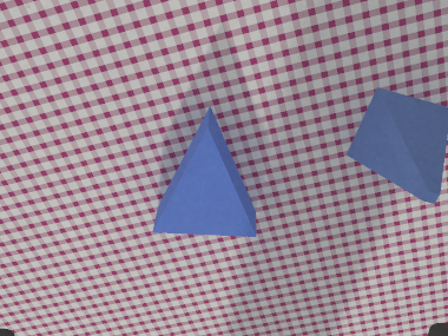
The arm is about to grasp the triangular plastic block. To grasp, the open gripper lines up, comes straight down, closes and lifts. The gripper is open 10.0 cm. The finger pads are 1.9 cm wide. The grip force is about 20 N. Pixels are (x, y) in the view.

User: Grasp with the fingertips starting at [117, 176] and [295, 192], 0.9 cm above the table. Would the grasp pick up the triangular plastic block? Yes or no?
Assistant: Yes
